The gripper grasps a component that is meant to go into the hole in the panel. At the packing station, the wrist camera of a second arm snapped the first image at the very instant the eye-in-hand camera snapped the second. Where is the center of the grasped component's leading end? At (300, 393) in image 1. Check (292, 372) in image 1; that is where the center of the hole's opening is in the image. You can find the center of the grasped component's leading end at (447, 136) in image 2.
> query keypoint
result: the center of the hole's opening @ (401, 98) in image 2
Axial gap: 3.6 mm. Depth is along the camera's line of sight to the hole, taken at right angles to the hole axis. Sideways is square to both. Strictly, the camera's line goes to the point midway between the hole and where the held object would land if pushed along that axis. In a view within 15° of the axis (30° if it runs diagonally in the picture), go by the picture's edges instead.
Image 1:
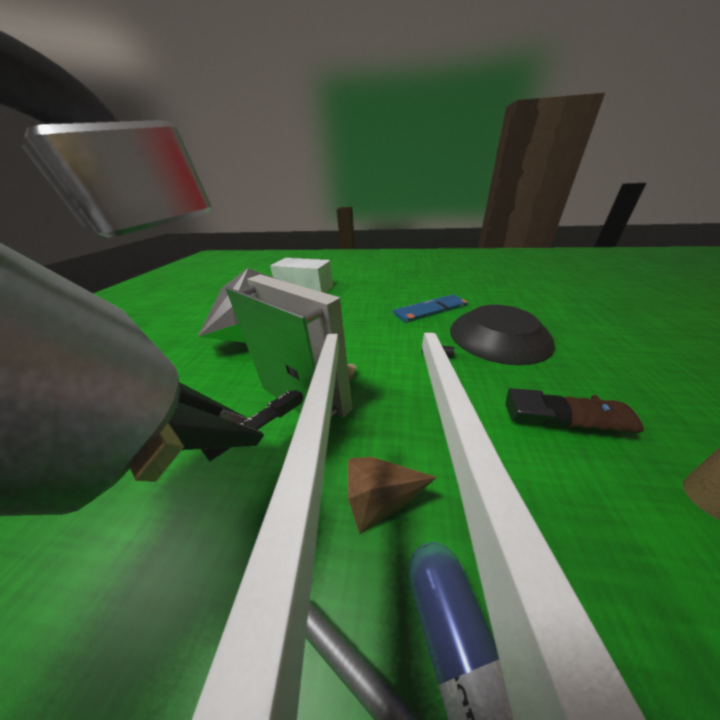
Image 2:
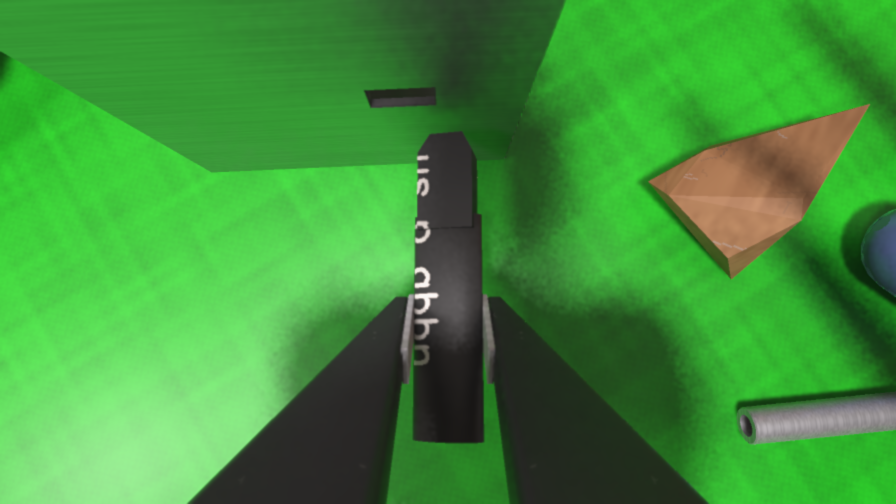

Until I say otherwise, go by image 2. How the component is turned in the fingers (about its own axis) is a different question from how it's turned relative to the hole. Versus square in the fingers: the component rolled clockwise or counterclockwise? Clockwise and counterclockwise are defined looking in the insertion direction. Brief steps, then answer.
Across its leading end, its midline runs from (432, 137) to (463, 134)
Square in the fingers, that would run from (431, 136) to (464, 136)
So it's rolled about 12° counterclockwise
Answer: counterclockwise

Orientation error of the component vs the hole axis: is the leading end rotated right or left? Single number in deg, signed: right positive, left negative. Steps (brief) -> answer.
Leading end at (447, 136)
50 mm back along its center line: (447, 388)
If it were straight, that would be at (459, 385)
The difference has a component of 12.4 px left
At about 5.23 px/mm, that's 12.4 / 5.23 = 2.4 mm
Its back end leans asin(2.4 / 50) = 3° that way, so its leading end points right
Answer: 3

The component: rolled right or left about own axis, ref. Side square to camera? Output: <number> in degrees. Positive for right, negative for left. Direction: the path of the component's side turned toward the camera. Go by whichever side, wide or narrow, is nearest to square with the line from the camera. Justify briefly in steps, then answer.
Across its leading end, its midline runs from (432, 137) to (463, 134)
Square to the camera, that would run from (431, 136) to (464, 136)
So it's rolled about 12° left
Answer: -12

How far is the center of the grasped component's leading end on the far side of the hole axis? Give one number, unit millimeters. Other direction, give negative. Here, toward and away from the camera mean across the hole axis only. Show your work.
Image 2: leading end at (447, 136), hole at (401, 98)
Image 1: leading end at (300, 393), hole at (292, 372)
Let g be the gap along the axis, d the offset away from image 2's camera, and s the offset to the right in image 2
s ≈ 8.6 mm
In image 2 it looks 7.6 mm out along the axis: 0.93 g + 0.38 d - 0.02 s = 7.6
In image 1 it looks 14.5 mm across the axis (down is positive): 0.73 d + 0.68 s = 14.5
Solving: g = 3.5 mm, d = 11.9 mm
Answer: 11.9

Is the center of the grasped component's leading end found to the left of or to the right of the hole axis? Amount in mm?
right, 8.6 mm

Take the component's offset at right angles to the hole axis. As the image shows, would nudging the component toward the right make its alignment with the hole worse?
Yes

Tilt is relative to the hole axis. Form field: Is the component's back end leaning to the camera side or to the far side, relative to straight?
The back end leans 4° to the camera side.

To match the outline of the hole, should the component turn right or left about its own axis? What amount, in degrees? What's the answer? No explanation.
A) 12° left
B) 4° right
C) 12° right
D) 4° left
C
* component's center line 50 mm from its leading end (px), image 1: (223, 442)
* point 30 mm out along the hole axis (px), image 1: (251, 400)
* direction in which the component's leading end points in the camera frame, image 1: [0.64, -0.40, 0.66]
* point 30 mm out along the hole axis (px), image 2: (407, 261)
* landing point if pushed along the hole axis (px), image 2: (447, 119)
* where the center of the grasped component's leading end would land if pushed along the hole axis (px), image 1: (304, 390)
